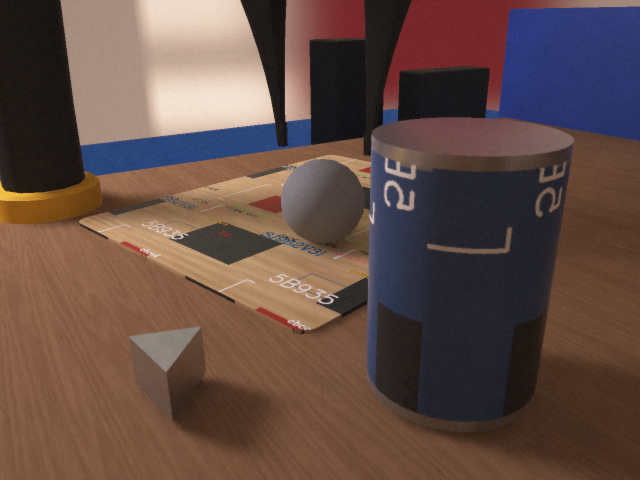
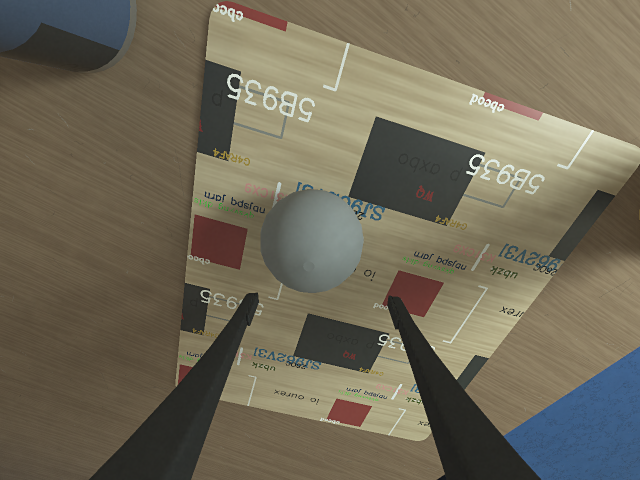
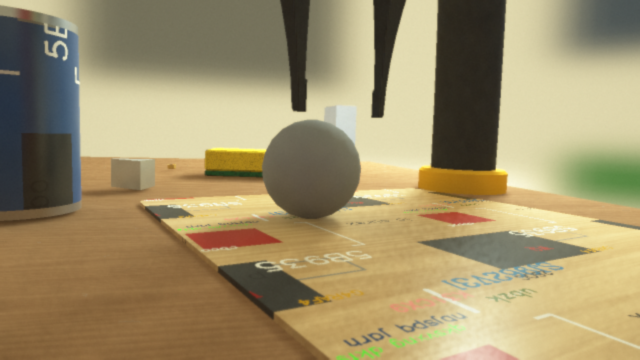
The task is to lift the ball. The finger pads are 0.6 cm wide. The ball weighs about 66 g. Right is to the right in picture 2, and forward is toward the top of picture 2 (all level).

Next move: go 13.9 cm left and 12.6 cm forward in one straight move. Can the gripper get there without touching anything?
No
